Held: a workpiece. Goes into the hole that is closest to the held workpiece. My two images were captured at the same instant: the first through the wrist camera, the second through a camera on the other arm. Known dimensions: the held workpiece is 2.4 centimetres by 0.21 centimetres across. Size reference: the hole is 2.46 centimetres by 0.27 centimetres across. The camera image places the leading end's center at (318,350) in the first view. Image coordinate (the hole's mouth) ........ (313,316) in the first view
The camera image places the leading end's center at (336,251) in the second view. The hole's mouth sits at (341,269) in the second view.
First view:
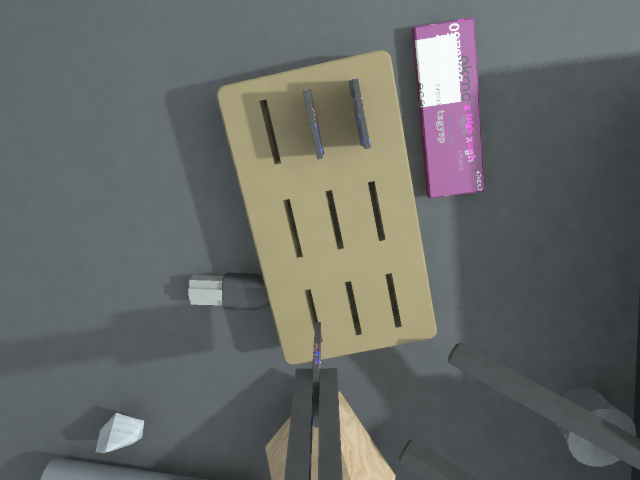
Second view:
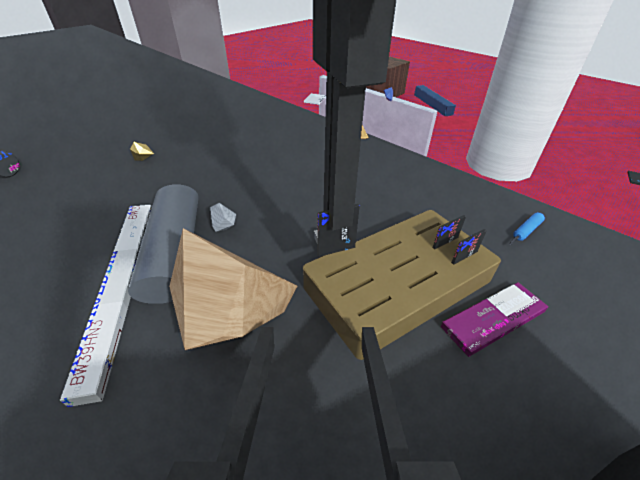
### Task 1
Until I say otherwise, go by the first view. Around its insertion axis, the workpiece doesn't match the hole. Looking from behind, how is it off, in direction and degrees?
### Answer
Clockwise by 12°
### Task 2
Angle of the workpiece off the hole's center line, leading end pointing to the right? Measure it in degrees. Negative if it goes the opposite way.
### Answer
1
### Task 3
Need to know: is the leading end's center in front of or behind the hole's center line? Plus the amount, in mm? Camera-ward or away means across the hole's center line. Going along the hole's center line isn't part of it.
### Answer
Behind, 5.3 mm
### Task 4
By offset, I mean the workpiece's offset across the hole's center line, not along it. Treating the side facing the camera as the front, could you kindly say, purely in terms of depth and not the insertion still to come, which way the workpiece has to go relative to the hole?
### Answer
Toward the front
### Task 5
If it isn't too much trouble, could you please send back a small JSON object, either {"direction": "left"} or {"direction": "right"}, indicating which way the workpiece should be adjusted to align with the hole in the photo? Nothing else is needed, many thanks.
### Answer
{"direction": "left"}
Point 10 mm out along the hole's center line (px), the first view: (313,326)
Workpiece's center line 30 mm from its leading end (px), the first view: (316,392)
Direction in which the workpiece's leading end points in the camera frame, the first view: [0.02, -0.26, 0.97]
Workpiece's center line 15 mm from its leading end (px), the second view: (337,232)
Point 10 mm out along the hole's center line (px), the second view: (342,258)
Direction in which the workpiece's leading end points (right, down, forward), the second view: [-0.01, 0.75, 0.67]
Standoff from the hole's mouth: 20.0 mm
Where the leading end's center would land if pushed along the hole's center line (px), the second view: (335,273)
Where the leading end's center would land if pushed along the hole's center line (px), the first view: (319,328)
